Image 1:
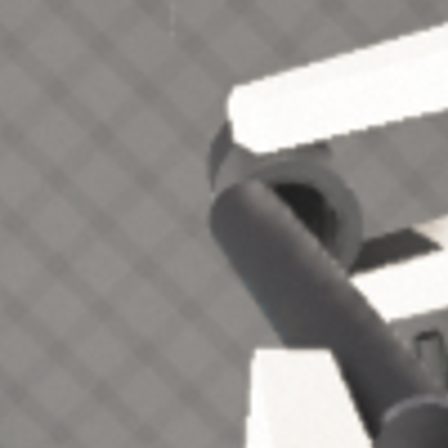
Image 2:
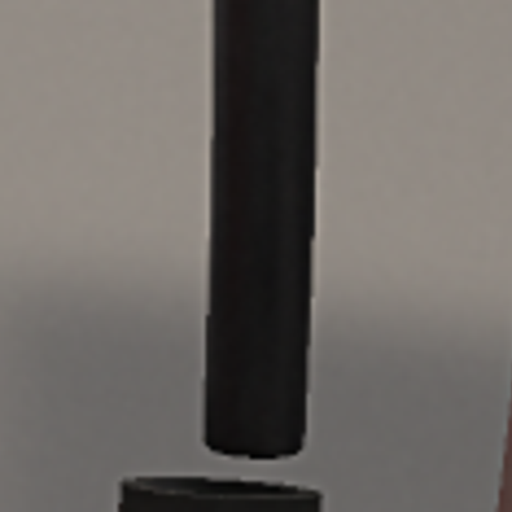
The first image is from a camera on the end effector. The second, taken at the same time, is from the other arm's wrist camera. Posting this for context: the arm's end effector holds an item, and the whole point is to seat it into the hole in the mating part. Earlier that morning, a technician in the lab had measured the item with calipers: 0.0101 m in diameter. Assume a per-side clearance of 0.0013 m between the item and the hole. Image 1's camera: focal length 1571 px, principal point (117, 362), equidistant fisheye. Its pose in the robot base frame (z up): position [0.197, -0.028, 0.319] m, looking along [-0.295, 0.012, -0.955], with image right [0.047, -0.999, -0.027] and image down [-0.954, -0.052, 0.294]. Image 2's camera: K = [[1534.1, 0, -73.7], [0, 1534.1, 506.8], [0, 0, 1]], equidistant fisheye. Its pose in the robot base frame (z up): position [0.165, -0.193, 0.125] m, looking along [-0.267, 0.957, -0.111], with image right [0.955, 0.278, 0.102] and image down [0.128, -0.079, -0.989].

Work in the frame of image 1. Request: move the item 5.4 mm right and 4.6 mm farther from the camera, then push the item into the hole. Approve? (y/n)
No. Tilt the item's rear end 7.3° left and 2.9° closer to the camera, pivoting on its tip. Then make that move, and push it straight in.
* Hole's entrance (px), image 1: (292, 230)
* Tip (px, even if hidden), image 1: (245, 217)
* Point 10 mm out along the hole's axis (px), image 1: (300, 251)
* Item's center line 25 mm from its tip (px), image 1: (289, 275)
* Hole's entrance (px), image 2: (221, 487)
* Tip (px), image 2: (253, 448)
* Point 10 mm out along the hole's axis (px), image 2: (227, 381)
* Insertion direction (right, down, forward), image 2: [-0.04, 0.99, 0.12]
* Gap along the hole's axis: 3.4 mm
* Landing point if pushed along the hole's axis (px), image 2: (251, 483)
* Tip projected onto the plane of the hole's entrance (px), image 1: (243, 210)
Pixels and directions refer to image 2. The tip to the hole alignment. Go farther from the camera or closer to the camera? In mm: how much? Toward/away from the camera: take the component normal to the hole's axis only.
6.5 mm closer
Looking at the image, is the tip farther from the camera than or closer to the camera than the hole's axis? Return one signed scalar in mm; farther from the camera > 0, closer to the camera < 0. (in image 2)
6.5
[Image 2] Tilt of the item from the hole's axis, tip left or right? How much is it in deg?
0.6° right
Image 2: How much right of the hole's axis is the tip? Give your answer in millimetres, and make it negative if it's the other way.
2.8
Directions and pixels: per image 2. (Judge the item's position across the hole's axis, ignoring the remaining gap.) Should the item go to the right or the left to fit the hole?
It should go to the left.
